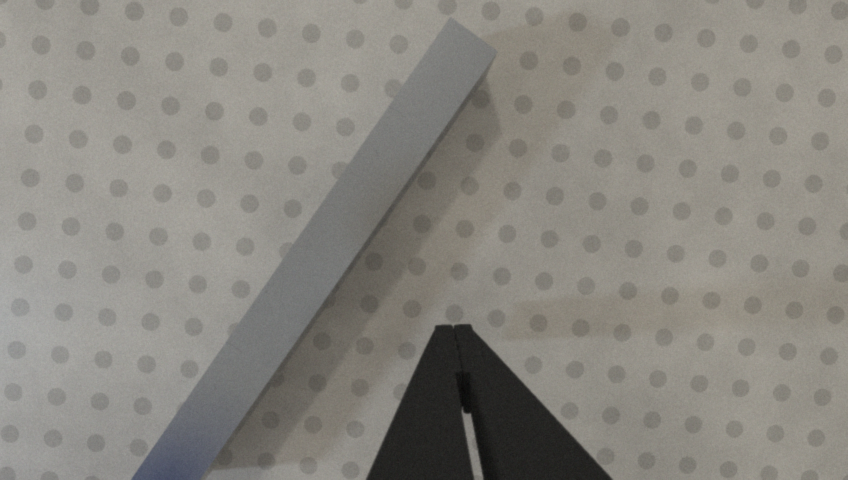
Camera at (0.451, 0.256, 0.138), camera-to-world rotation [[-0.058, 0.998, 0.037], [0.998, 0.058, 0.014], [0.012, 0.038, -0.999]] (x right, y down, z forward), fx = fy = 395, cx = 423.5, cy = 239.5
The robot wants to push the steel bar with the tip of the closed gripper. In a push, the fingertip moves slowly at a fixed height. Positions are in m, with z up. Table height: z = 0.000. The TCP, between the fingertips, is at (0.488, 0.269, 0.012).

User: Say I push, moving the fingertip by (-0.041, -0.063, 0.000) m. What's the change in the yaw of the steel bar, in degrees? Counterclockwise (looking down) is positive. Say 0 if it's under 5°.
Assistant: 26

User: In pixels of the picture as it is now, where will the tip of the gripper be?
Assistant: (263, 203)

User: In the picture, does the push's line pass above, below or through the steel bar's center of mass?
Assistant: Above it

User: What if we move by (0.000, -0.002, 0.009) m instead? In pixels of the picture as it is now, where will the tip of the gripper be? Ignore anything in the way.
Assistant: (449, 350)

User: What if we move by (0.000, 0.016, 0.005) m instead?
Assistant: (507, 350)

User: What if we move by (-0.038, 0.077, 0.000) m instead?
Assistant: (699, 240)
